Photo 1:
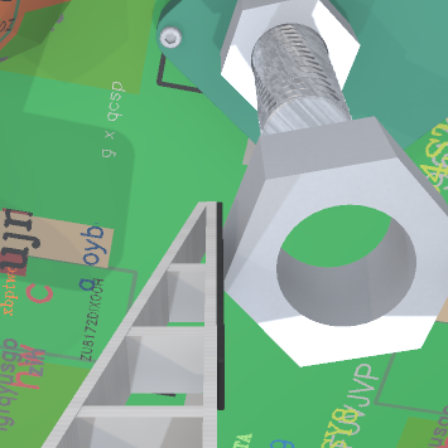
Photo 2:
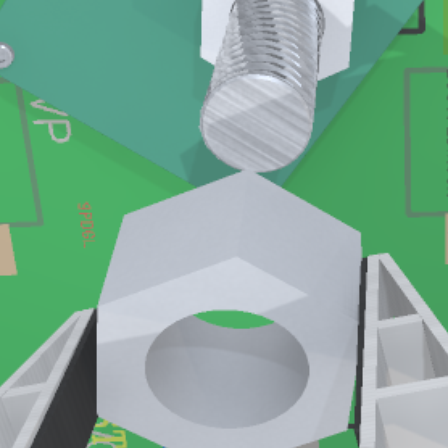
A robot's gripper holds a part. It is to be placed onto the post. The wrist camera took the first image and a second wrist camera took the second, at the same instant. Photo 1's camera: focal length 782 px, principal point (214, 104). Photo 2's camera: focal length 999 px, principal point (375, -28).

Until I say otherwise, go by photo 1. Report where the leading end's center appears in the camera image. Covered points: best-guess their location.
(330, 213)

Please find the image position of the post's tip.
(308, 138)

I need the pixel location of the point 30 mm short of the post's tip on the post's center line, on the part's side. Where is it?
(326, 217)

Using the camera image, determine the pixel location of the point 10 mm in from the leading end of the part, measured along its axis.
(339, 243)

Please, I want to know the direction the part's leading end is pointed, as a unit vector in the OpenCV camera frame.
[0.00, -0.33, 0.94]

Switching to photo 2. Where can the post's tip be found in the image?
(255, 126)

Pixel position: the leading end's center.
(239, 274)

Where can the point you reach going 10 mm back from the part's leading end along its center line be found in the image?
(232, 328)

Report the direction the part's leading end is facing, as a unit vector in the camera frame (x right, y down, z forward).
[-0.03, -0.44, 0.90]

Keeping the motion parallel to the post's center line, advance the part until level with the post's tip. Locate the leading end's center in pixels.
(263, 145)

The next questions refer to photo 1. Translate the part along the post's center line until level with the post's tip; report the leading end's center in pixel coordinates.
(307, 121)

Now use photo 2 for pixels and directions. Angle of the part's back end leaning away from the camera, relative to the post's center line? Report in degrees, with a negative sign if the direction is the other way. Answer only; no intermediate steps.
5

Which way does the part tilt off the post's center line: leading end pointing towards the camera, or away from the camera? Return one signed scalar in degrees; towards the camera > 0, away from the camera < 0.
5

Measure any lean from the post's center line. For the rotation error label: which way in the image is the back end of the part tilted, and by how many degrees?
Right, 2°

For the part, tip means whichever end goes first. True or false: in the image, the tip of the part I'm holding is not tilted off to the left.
False

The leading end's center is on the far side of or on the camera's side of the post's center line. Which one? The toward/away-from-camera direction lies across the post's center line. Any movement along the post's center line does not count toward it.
Far side

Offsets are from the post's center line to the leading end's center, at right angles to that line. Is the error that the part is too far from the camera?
Yes

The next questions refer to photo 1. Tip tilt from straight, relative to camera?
5° away from the camera.
